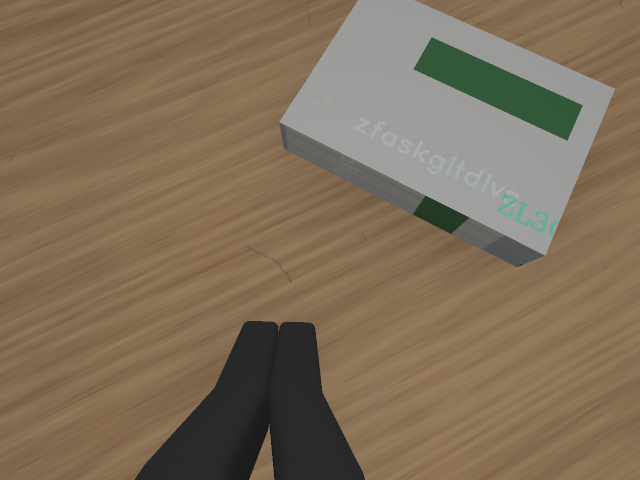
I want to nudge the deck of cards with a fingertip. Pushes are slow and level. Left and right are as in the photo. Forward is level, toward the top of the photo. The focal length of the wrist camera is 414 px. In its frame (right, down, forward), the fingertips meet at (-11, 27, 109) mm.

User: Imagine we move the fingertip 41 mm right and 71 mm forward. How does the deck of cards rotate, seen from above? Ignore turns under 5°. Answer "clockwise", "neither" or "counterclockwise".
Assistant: clockwise

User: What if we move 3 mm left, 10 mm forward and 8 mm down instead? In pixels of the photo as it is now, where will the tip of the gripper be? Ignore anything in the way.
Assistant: (271, 308)

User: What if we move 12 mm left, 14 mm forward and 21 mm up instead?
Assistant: (217, 276)

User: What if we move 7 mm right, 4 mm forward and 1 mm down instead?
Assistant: (307, 328)

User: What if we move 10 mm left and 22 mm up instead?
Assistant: (222, 342)

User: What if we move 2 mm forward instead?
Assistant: (279, 336)

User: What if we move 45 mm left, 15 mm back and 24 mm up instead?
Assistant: (37, 420)

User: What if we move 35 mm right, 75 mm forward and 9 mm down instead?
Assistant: (392, 111)
